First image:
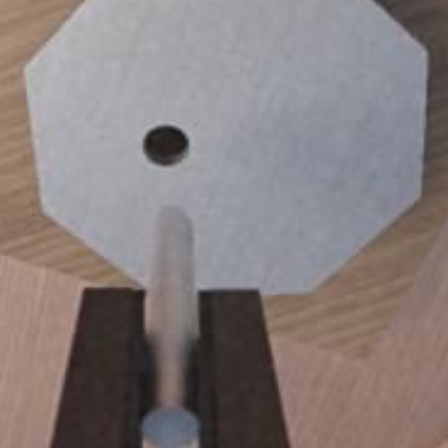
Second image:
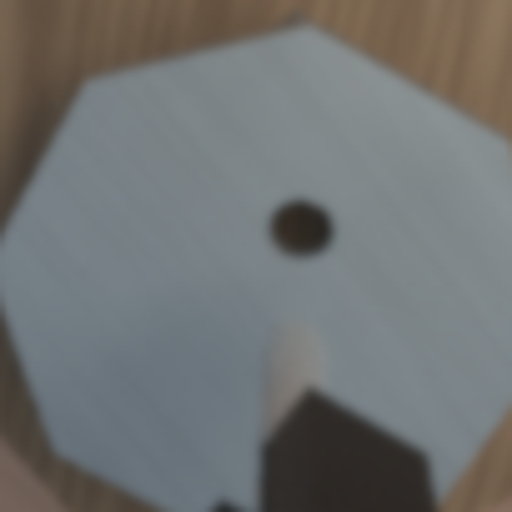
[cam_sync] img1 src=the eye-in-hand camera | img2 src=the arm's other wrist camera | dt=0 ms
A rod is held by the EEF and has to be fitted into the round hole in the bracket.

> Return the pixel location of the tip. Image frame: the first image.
(171, 217)
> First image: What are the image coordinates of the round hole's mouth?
(166, 146)
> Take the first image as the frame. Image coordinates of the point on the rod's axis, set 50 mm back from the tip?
(170, 392)
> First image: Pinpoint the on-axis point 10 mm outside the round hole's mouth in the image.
(164, 171)
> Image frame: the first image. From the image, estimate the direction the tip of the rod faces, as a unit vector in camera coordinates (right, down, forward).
[0.00, -0.43, 0.90]
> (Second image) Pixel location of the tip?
(294, 335)
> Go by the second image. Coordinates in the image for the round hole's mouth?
(301, 231)
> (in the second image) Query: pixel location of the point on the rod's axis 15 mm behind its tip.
(293, 394)
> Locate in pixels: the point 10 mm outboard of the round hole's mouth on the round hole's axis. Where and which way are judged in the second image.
(298, 257)
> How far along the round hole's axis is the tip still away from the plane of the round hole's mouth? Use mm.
29.6 mm
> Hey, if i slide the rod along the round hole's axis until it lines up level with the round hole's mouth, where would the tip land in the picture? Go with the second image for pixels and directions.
(304, 248)
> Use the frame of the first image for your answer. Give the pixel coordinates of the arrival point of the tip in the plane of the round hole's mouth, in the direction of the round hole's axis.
(176, 138)
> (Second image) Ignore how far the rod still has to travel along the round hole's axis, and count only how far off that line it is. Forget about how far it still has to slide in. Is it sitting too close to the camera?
No
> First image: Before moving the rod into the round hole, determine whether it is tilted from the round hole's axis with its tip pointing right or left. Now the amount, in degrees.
left, 1.2 degrees
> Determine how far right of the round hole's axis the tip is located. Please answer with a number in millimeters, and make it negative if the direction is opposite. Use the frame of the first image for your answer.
1.8
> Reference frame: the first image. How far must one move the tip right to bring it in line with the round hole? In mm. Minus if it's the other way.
-1.8
